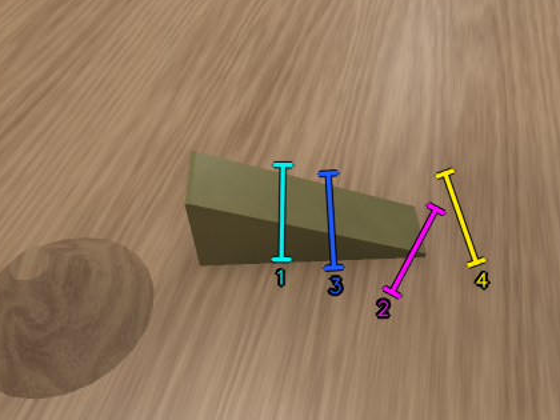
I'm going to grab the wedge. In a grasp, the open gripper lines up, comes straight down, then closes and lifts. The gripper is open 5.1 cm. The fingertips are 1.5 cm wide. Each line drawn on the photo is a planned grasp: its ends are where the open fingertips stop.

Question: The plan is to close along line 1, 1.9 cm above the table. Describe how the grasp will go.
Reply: It's held firmly, and lifts cleanly.
